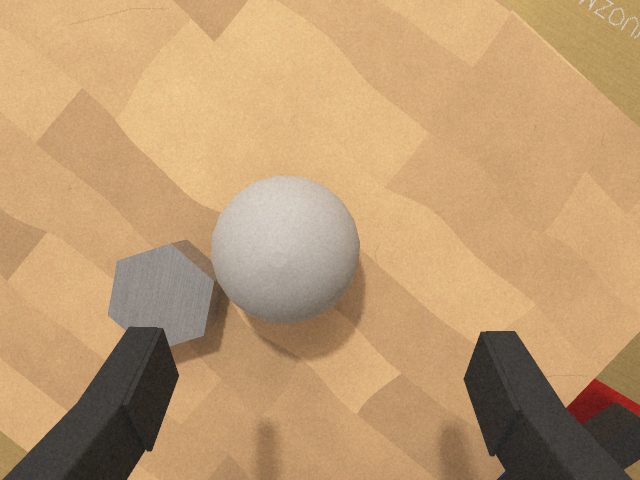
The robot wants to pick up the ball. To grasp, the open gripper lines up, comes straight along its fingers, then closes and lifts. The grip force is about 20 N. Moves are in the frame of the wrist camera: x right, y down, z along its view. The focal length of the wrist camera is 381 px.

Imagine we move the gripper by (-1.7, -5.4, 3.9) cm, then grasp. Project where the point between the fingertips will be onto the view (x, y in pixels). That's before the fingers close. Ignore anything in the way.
(272, 171)

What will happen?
The fingers miss it, and close on air.
